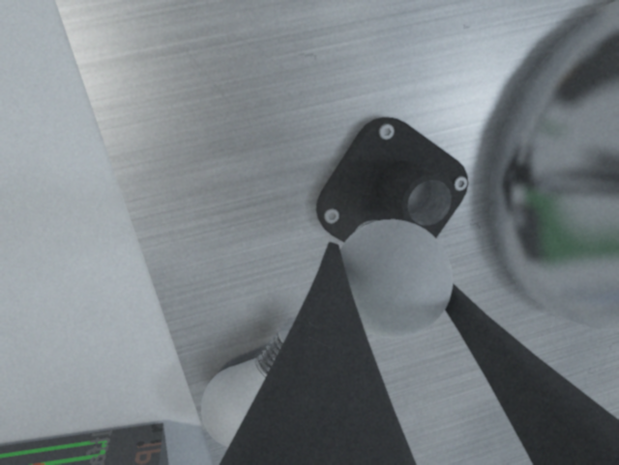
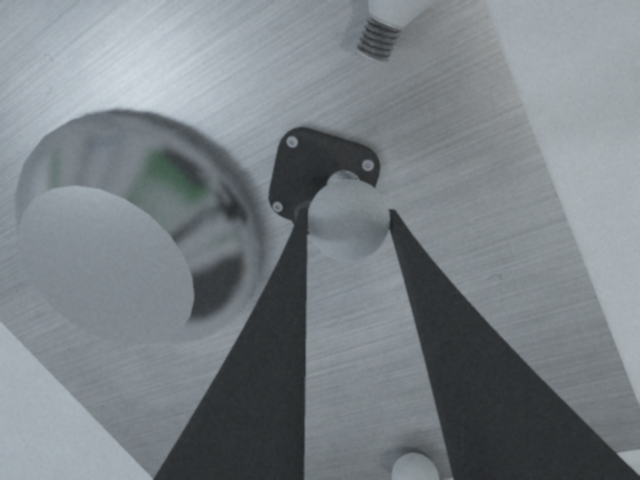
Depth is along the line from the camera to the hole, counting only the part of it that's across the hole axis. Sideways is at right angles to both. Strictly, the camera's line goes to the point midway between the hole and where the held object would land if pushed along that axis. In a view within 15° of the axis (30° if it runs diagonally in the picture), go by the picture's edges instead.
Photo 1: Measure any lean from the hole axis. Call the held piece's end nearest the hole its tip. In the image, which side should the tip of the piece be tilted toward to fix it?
Left

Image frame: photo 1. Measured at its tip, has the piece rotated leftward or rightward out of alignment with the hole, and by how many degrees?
Rightward, 12°

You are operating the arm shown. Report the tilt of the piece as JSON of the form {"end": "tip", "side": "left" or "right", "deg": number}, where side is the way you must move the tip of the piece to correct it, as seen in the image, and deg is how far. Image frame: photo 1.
{"end": "tip", "side": "left", "deg": 12}

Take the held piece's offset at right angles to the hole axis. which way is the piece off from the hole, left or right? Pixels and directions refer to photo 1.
left

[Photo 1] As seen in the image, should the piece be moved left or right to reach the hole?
Right

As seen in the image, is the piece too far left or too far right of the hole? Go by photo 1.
Too far left

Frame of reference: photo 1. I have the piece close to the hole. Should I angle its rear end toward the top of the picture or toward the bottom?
Bottom

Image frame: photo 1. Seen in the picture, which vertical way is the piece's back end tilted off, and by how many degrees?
Up, 3°

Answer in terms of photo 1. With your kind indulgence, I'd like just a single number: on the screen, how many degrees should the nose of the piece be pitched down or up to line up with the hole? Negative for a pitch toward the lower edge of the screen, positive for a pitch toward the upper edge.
+3°

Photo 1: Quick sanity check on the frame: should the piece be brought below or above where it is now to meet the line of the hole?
Above
